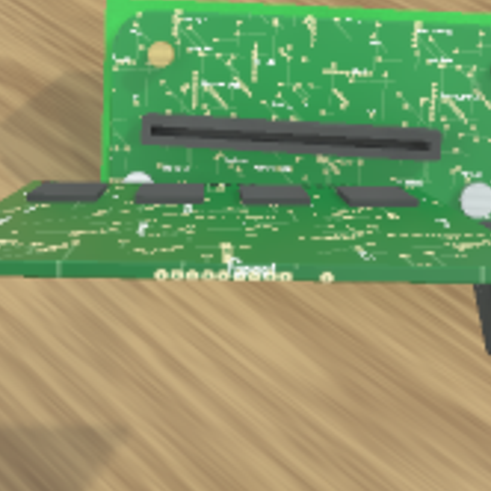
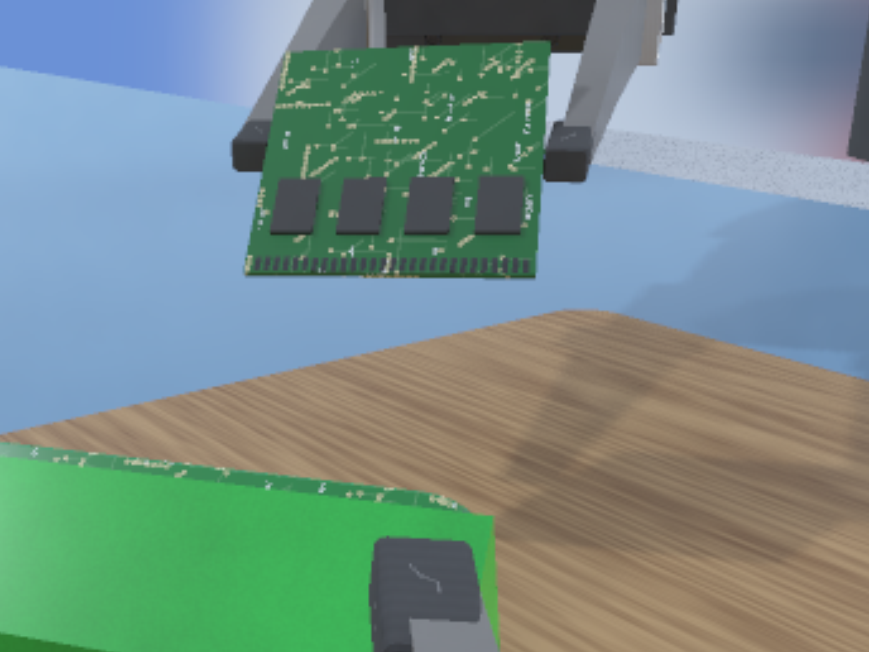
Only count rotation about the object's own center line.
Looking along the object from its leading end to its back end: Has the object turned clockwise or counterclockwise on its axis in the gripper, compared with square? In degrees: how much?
2° clockwise

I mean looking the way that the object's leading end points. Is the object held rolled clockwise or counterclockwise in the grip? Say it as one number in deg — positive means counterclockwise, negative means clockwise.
2

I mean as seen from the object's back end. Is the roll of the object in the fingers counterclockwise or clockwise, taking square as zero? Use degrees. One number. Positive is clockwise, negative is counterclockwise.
-2
